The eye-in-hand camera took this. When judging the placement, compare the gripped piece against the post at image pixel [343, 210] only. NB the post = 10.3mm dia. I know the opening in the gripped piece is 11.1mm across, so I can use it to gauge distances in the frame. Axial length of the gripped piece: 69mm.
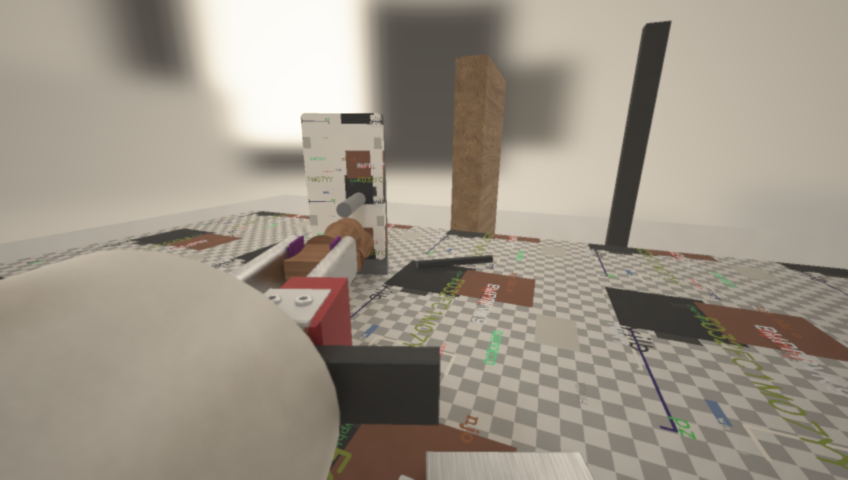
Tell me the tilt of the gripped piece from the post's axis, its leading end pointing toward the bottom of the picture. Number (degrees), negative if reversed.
0.0
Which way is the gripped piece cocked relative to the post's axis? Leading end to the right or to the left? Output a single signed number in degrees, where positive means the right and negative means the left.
1.5
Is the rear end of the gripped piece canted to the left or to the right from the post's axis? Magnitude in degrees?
1.5 degrees left
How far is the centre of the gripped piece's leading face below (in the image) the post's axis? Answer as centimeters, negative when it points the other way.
1.29
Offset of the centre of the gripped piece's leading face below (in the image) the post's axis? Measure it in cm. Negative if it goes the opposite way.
1.29
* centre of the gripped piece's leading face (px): [348, 233]
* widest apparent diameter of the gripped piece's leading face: 34 px
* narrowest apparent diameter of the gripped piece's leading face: 31 px
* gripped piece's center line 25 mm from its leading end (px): [336, 245]
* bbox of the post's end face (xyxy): [336, 202, 351, 217]
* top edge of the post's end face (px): [343, 202]
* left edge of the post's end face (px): [336, 210]
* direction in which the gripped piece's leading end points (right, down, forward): [0.04, -0.28, 0.96]
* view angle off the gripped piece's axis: 21.8 degrees
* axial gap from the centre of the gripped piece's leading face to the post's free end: 1.17 cm
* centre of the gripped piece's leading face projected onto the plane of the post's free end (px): [352, 229]
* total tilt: 1.5 degrees
